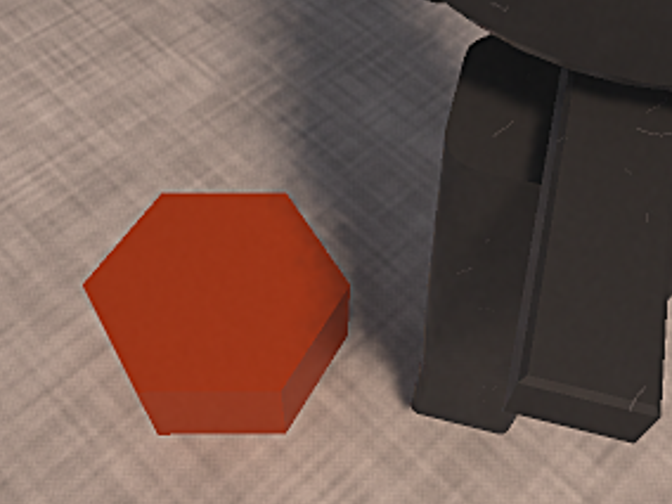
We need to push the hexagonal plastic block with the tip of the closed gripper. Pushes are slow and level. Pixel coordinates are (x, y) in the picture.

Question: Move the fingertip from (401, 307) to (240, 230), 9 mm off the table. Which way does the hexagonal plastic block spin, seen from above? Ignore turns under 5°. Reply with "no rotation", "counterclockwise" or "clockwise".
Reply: counterclockwise
